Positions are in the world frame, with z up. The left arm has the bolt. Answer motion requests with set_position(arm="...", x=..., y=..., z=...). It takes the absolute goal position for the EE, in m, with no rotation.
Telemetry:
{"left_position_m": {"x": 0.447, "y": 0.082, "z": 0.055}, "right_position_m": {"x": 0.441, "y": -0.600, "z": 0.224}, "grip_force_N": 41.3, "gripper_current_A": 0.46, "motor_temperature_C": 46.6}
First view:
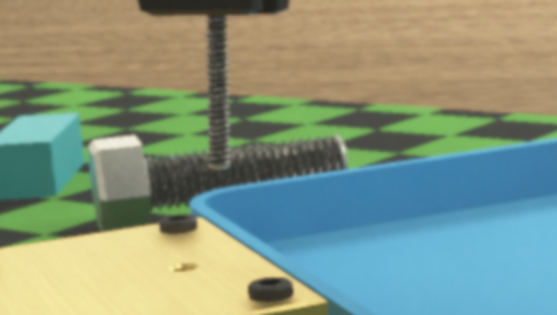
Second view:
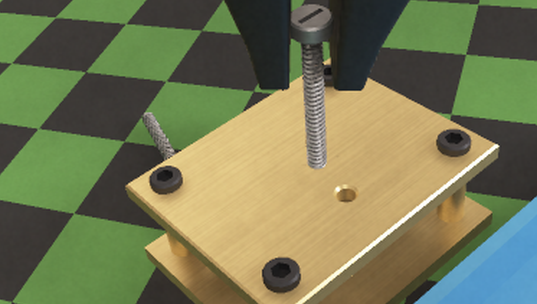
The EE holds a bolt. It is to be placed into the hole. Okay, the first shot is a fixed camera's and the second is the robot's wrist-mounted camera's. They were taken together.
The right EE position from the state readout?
{"x": 0.441, "y": -0.600, "z": 0.224}
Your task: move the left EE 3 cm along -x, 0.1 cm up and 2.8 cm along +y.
set_position(arm="left", x=0.417, y=0.110, z=0.056)
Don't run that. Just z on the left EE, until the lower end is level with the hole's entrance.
set_position(arm="left", x=0.447, y=0.082, z=0.040)
